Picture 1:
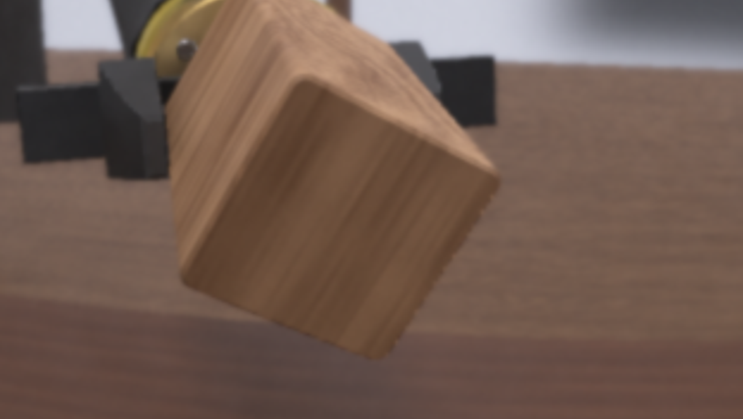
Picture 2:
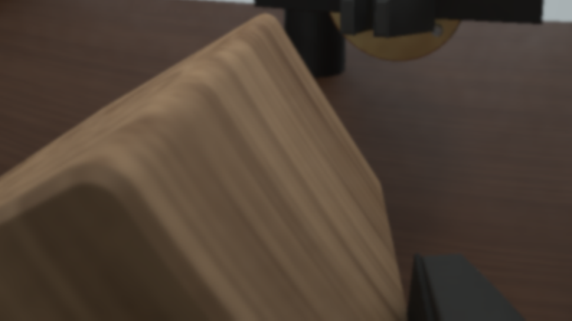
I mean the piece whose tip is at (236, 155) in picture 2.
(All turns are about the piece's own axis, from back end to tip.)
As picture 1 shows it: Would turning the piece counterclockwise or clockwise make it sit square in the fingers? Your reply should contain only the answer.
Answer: counterclockwise

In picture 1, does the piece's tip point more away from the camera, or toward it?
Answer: toward
